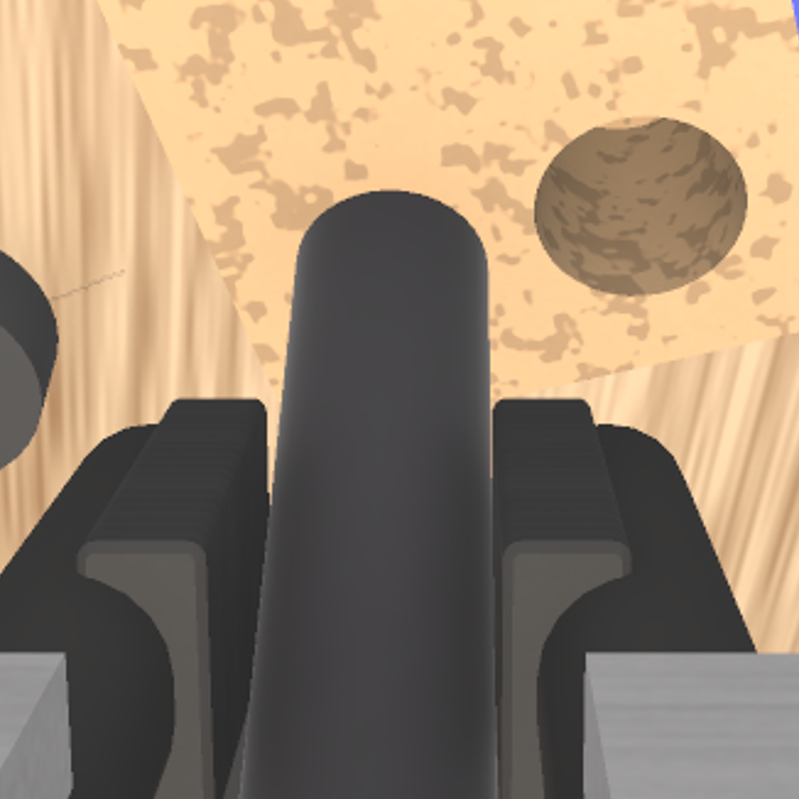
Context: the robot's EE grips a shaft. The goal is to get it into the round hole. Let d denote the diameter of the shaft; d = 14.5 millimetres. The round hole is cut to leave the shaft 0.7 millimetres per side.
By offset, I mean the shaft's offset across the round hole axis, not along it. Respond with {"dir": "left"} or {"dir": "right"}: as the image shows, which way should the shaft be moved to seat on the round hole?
{"dir": "right"}
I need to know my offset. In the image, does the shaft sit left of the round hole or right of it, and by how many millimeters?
Left of it, 18.7 mm
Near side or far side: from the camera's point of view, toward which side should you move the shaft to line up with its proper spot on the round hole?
Near side
